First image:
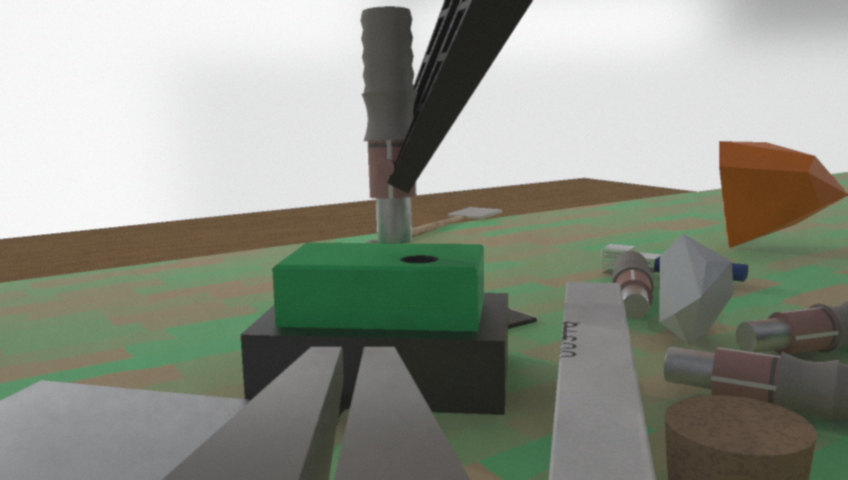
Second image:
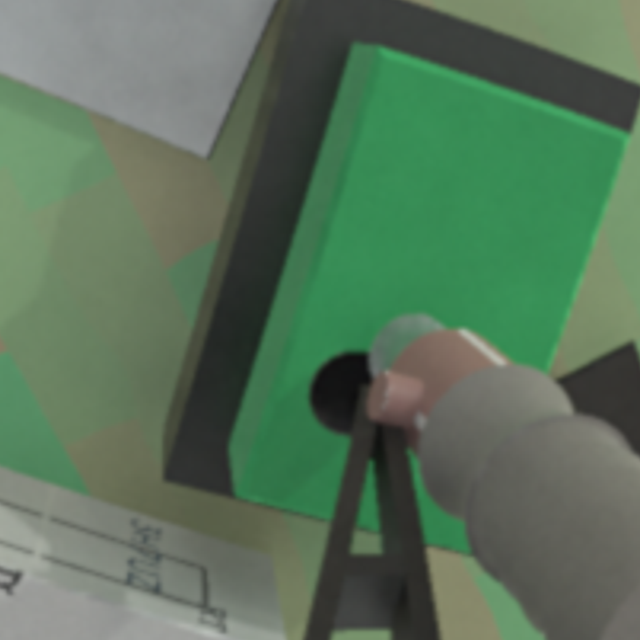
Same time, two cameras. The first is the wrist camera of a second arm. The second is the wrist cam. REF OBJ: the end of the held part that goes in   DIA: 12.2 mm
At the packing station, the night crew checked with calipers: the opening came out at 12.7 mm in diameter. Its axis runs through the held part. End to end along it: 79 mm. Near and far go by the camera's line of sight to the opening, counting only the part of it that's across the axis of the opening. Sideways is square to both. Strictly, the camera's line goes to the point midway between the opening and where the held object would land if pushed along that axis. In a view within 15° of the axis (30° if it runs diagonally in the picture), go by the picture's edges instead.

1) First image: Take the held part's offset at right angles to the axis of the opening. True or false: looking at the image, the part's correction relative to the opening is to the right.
True
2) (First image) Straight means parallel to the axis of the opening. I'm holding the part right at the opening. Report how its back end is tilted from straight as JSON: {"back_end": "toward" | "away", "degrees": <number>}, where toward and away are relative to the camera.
{"back_end": "away", "degrees": 5}
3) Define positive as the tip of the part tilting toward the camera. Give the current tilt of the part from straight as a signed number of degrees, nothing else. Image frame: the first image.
5
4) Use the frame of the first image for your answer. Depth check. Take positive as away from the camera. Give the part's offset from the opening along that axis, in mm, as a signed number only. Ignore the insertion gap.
+6.1
